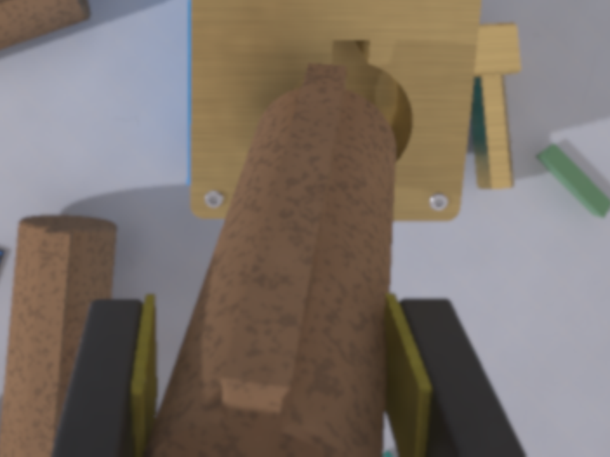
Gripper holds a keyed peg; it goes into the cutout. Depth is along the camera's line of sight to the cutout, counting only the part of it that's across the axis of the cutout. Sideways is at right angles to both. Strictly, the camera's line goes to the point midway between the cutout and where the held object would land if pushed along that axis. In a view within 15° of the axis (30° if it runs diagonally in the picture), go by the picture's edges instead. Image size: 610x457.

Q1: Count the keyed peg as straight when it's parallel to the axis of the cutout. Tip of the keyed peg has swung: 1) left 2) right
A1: 2
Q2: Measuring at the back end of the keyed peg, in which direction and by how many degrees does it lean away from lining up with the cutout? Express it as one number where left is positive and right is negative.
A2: +15°
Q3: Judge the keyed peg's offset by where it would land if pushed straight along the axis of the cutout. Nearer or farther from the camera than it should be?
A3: nearer
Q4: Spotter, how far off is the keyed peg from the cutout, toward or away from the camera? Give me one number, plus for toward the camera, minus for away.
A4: +2 mm
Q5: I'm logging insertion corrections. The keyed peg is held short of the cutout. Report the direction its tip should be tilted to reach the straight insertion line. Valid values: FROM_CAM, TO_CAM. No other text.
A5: FROM_CAM
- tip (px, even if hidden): x=324, y=146
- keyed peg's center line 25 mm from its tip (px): x=311, y=215
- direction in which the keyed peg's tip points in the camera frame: [0.21, -0.40, 0.89]
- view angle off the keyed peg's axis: 31 deg
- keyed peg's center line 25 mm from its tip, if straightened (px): x=341, y=199
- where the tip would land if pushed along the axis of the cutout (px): x=317, y=124
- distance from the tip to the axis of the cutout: 7 mm
